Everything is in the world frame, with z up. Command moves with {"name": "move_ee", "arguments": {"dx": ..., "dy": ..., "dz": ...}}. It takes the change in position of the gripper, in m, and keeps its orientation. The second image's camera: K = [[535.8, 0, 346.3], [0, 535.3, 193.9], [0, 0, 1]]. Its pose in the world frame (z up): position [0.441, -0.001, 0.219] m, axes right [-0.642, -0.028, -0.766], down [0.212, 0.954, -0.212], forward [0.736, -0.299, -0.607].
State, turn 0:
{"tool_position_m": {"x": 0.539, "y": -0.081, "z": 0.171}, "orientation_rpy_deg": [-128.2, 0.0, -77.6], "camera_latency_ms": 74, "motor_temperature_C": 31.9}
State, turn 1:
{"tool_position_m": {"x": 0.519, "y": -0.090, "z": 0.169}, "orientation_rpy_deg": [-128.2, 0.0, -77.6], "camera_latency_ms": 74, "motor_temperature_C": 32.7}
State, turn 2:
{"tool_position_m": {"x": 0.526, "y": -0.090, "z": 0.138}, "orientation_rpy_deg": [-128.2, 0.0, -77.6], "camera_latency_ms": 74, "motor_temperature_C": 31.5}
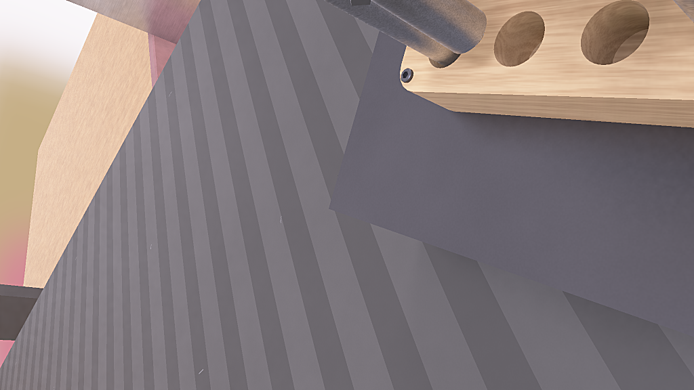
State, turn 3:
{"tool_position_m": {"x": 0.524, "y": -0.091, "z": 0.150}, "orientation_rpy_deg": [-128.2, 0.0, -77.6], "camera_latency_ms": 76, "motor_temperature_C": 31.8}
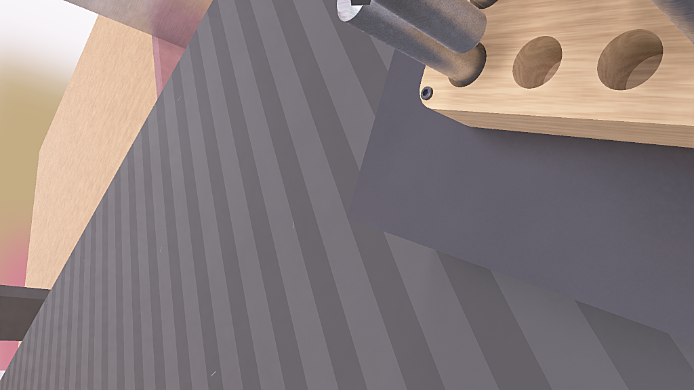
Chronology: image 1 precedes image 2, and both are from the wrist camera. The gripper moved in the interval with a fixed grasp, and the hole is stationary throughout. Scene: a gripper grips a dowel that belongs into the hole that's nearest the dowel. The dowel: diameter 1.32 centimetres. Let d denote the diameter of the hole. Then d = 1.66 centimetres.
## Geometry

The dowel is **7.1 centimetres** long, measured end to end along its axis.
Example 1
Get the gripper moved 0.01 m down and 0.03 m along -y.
{"name": "move_ee", "arguments": {"dx": 0.000, "dy": -0.030, "dz": -0.010}}

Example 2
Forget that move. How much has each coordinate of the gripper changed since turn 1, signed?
{"x": 0.005, "y": -0.001, "z": -0.019}

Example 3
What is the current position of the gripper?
{"x": 0.524, "y": -0.091, "z": 0.150}
